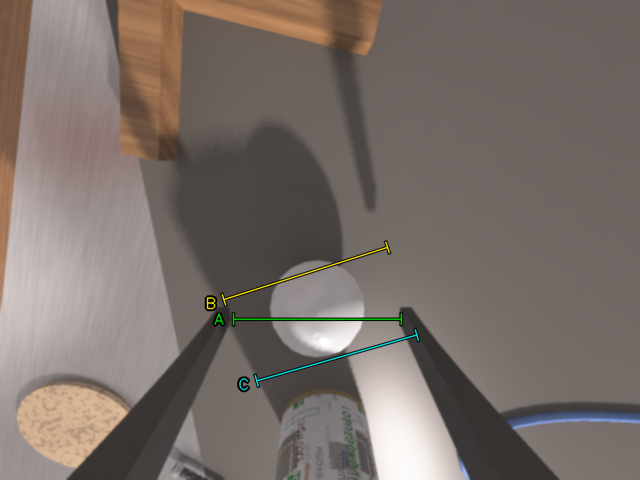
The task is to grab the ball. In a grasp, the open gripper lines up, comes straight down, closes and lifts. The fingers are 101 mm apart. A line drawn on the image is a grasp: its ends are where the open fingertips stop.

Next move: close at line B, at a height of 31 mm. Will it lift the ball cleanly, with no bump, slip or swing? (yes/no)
no

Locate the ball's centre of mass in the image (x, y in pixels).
(317, 306)
